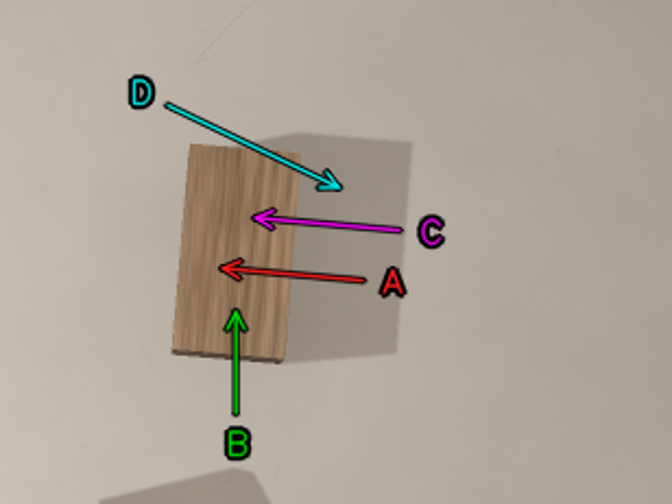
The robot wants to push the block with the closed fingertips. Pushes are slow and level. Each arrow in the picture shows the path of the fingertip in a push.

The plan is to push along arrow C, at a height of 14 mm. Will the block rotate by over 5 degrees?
Yes.
